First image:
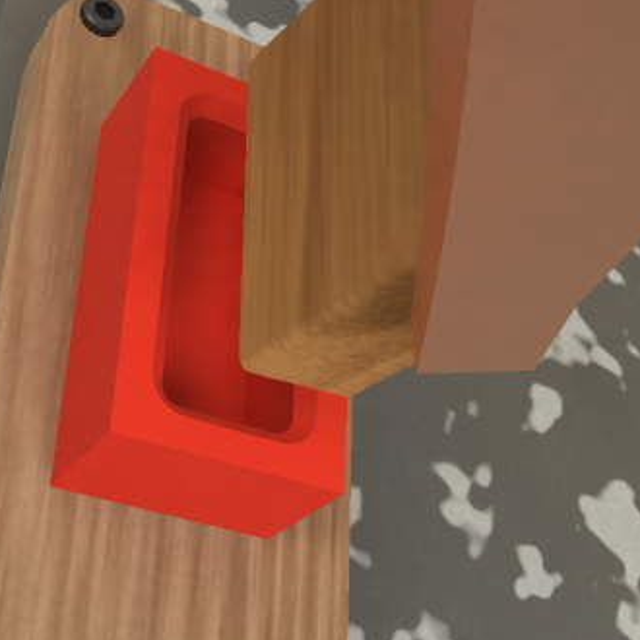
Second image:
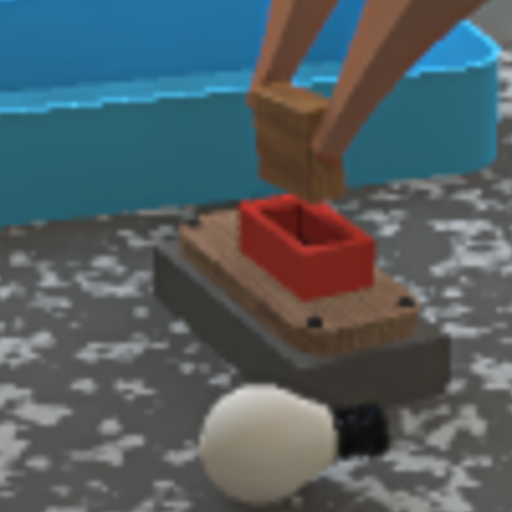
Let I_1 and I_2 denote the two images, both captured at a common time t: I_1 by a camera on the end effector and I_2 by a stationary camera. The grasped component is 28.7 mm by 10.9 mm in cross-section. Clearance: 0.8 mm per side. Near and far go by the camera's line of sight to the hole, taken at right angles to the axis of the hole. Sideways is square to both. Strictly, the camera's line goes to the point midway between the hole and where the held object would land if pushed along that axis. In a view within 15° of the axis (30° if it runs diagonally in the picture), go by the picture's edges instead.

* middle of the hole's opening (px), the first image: (246, 260)
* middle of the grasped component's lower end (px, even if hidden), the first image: (298, 224)
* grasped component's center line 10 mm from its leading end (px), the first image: (370, 171)
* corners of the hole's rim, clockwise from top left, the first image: (196, 102), (312, 146), (300, 432), (167, 394)
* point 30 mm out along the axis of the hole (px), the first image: (446, 63)
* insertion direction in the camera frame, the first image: [-0.46, 0.39, 0.80]
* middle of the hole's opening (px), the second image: (305, 221)
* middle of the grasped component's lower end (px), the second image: (302, 187)
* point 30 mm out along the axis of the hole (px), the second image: (305, 117)
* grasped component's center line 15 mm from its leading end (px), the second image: (297, 135)
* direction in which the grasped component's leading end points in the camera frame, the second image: [0.05, 0.92, 0.39]
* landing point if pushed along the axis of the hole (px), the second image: (302, 219)
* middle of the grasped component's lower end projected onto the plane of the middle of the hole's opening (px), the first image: (245, 275)
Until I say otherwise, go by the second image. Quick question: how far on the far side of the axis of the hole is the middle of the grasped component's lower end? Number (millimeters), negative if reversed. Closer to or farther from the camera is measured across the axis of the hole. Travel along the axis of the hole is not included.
1
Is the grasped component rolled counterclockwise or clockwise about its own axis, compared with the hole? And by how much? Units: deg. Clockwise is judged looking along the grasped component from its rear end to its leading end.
4° counterclockwise
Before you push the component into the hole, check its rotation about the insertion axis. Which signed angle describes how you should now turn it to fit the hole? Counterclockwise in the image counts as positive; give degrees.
-4°
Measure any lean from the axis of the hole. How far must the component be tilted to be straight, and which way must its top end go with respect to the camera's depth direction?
2 degrees, top end toward the camera
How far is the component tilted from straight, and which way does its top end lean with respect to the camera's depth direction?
2 degrees, top end away from the camera
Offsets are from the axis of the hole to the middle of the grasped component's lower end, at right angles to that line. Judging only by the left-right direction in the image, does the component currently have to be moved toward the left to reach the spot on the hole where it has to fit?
No
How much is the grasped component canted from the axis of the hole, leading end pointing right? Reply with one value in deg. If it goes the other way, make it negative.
5
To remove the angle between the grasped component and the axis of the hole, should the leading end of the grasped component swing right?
no
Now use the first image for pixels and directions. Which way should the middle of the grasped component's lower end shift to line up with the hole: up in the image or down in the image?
up
